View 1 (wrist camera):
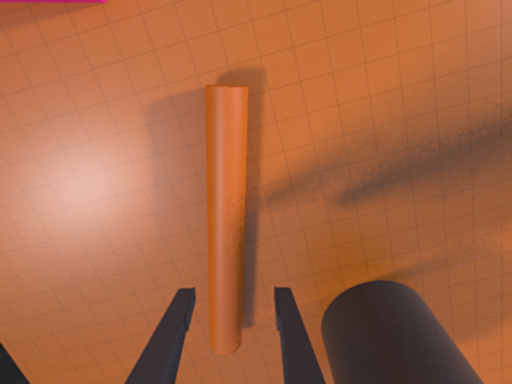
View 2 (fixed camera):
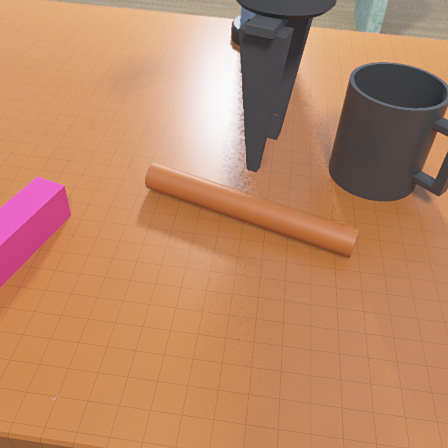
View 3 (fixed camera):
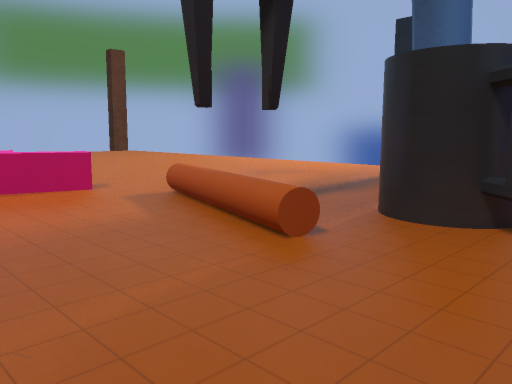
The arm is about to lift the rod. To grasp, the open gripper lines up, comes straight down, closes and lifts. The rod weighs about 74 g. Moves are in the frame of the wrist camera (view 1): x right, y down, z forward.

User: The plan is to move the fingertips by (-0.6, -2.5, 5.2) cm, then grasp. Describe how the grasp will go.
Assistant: It's held firmly, and lifts cleanly.

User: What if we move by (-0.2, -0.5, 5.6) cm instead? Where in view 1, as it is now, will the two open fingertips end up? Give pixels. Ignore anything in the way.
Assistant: (208, 260) and (267, 260)

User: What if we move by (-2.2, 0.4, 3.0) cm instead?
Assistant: (168, 283) and (235, 283)
